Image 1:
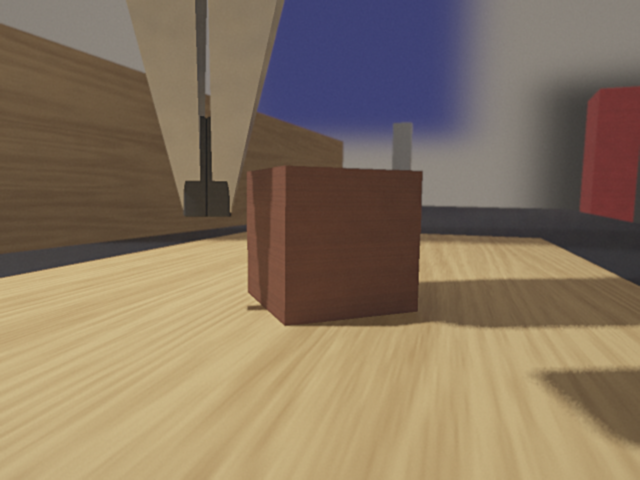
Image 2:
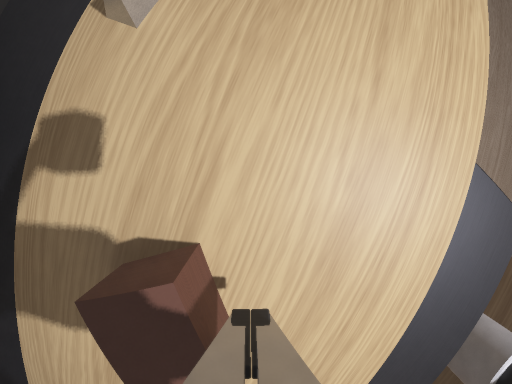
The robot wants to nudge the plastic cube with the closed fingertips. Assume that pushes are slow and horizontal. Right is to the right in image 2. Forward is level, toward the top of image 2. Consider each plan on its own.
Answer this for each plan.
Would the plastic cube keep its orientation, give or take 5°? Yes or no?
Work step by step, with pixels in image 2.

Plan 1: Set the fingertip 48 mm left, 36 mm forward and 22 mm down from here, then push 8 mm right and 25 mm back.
Center of mass: (162, 316)
Path: (154, 223) to (172, 270)
Looking along the push, its line passes 9 mm left of the center of mass.
Pushing on the left turns it clockwise.
Answer: No

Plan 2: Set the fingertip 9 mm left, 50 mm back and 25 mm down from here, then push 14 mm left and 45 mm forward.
Center of mass: (162, 316)
Path: (235, 359) to (206, 297)
Looking along the push, its line passes 20 mm right of the center of mass.
Pushing on the right turns it counterclockwise.
Answer: No

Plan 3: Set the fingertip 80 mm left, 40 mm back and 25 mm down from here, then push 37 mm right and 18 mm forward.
Center of mass: (162, 316)
Path: (124, 336) to (175, 320)
Looking along the push, its line passes 13 mm right of the center of mass.
Pushing on the right turns it counterclockwise.
Answer: No

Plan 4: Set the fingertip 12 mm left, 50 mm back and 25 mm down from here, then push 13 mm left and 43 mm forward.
Center of mass: (162, 316)
Path: (230, 359) to (202, 300)
Looking along the push, its line passes 18 mm right of the center of mass.
Pushing on the right turns it counterclockwise.
Answer: No

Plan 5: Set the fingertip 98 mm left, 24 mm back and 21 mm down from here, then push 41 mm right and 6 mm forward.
Center of mass: (162, 316)
Path: (92, 315) to (149, 316)
Looking along the push, its line passes 8 mm right of the center of mass.
Pushing on the right turns it counterclockwise.
Answer: No
